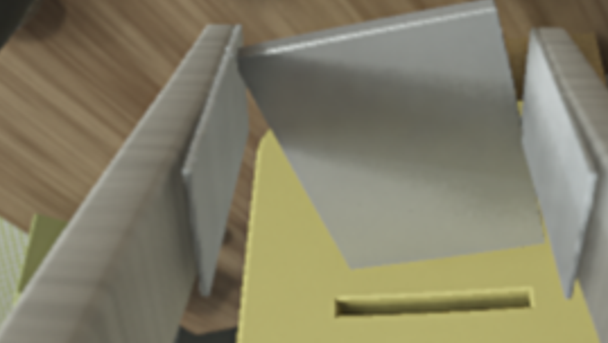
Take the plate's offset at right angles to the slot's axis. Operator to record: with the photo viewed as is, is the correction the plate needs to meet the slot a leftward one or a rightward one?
Leftward

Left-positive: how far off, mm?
-4 mm

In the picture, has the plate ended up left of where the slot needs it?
No

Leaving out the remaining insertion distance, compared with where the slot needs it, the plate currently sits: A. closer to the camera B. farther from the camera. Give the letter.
B

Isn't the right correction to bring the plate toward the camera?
Yes

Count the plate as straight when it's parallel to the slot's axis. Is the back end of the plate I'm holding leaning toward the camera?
No.

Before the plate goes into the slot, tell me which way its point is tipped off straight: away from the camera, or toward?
Toward

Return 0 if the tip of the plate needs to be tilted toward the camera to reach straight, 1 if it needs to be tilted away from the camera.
1

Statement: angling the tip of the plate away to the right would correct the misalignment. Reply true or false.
false

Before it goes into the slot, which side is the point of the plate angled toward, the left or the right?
It's angled toward the right.
